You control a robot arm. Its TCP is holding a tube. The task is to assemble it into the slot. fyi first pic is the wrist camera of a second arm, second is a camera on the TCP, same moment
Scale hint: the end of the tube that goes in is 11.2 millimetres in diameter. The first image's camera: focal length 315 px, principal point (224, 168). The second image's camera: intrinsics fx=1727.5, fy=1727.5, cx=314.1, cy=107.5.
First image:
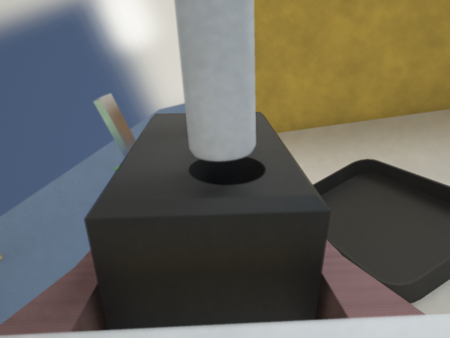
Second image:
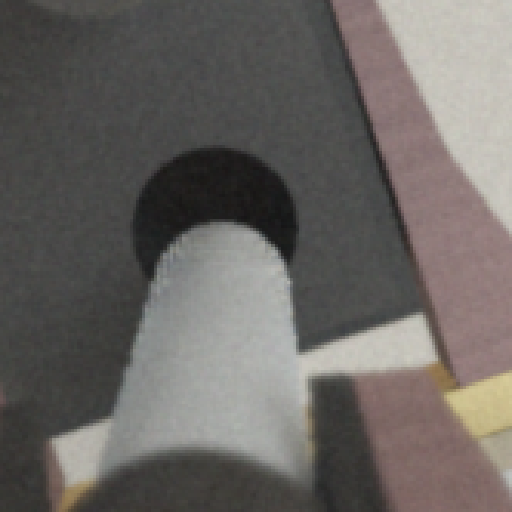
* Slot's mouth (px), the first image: (227, 168)
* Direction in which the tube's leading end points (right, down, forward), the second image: [-0.04, -0.08, 1.00]
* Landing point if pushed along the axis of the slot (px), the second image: (219, 276)
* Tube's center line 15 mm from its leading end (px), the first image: (217, 55)
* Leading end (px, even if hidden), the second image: (221, 287)

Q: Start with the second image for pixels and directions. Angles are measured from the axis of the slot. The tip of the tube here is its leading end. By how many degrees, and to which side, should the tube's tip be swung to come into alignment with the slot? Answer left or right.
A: 3 degrees, left

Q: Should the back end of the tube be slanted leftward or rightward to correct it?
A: It should be slanted rightward.
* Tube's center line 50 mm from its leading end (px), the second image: (206, 461)
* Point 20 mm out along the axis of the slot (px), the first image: (226, 54)
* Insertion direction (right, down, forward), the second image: [-0.08, -0.08, 0.99]
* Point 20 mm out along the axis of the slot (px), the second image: (222, 270)
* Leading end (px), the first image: (222, 150)
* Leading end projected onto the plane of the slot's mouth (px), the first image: (223, 177)
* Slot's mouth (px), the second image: (215, 229)

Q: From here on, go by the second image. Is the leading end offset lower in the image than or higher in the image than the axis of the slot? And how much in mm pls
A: Lower, 4.1 mm
